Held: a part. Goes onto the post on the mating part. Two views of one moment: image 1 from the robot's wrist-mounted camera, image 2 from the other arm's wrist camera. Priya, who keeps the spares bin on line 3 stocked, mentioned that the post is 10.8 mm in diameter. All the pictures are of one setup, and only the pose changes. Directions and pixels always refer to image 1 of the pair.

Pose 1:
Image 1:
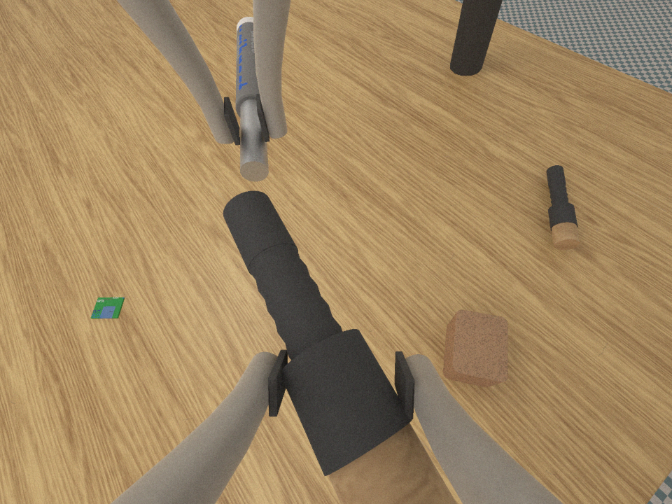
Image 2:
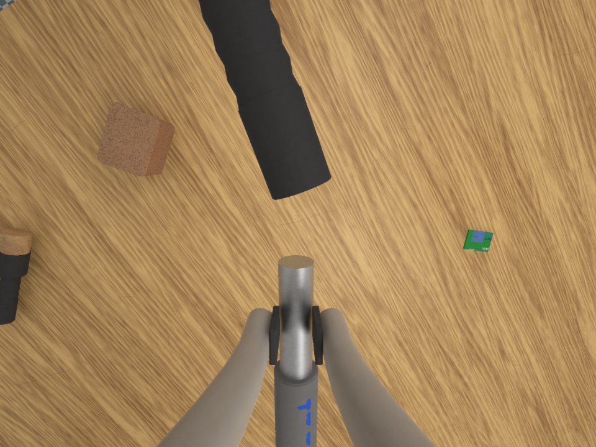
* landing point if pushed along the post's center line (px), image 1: x=246, y=160

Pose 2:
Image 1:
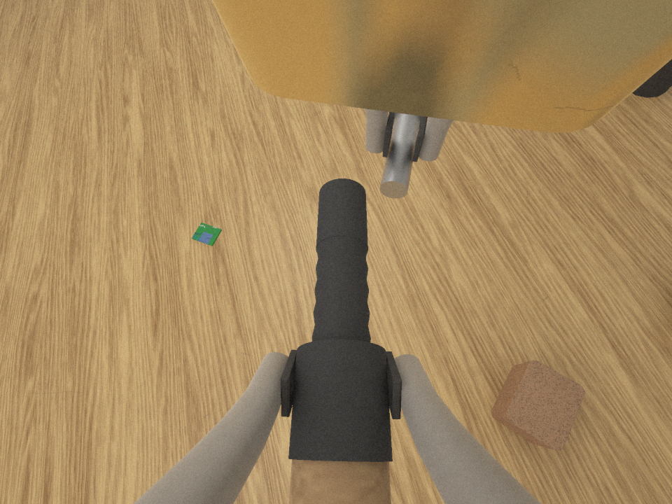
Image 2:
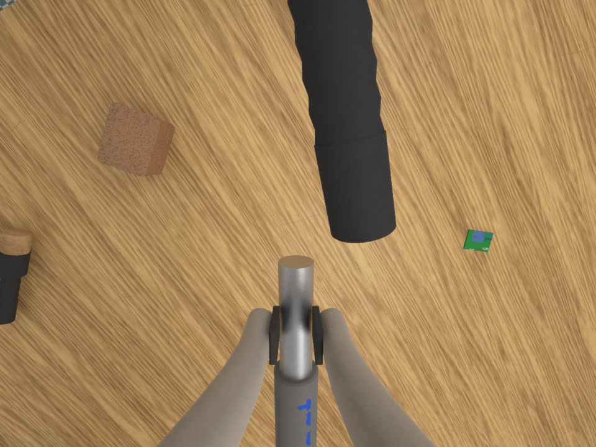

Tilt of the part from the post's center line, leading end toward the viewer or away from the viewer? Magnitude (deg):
away, 7°
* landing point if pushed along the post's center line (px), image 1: x=350, y=165
